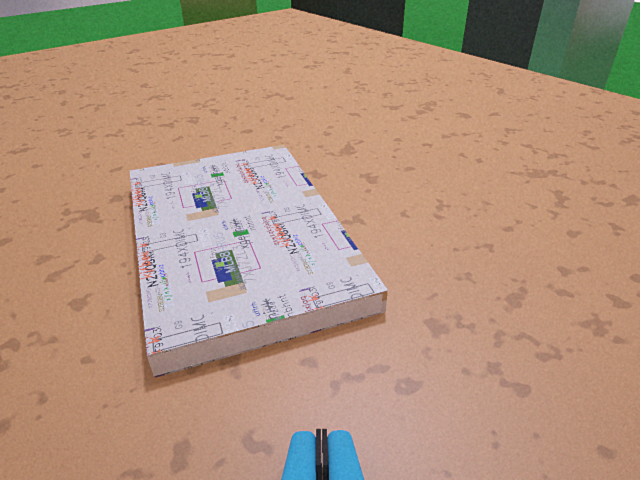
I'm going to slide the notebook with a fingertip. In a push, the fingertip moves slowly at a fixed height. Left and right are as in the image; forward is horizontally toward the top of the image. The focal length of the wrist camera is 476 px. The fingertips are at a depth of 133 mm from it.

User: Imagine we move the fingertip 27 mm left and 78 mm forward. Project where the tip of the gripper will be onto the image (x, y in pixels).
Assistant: (254, 268)

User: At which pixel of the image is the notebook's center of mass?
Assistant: (236, 229)

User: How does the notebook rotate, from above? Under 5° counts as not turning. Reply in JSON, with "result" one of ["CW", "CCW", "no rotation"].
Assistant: {"result": "no rotation"}

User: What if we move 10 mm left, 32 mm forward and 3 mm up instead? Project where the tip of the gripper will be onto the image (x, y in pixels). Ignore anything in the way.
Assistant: (292, 348)

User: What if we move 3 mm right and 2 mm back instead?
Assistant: (334, 455)
